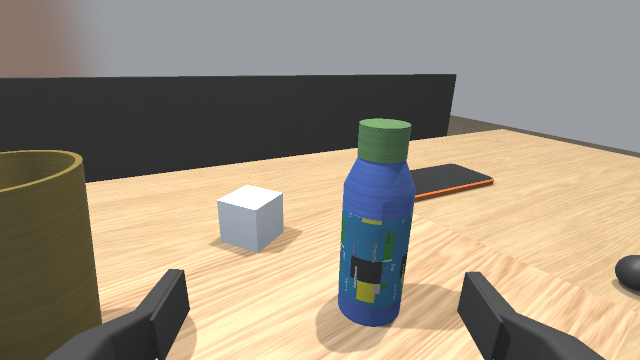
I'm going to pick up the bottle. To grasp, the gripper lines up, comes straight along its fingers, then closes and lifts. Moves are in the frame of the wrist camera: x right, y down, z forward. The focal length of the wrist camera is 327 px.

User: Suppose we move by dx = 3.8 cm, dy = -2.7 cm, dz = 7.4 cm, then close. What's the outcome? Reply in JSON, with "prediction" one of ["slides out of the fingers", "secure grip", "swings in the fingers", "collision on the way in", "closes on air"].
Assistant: {"prediction": "secure grip"}

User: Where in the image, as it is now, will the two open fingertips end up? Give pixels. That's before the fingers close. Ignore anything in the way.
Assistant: (301, 201) and (470, 204)
